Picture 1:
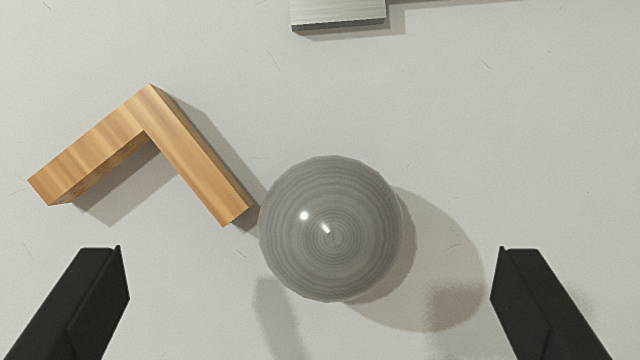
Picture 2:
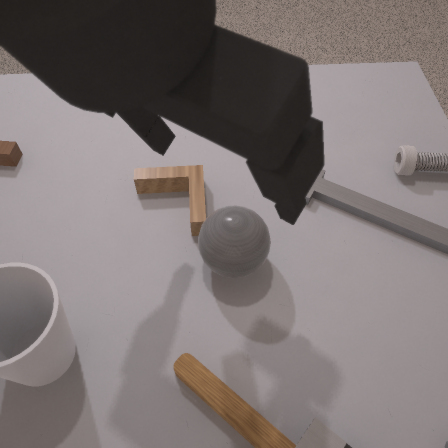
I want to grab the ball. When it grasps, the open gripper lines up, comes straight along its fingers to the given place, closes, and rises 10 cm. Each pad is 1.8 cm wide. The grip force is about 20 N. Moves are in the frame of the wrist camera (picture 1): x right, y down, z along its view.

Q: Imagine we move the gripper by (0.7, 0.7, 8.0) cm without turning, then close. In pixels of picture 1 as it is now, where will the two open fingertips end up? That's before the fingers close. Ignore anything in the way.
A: (210, 254) and (448, 255)

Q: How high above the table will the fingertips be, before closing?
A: 3.5 cm

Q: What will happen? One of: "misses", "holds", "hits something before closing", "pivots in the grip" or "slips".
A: holds

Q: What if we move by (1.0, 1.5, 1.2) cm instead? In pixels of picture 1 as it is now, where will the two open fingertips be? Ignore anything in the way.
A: (174, 314) and (514, 314)

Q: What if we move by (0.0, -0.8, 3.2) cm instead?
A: (160, 232) and (463, 233)

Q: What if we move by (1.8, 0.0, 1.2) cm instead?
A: (201, 264) and (540, 264)
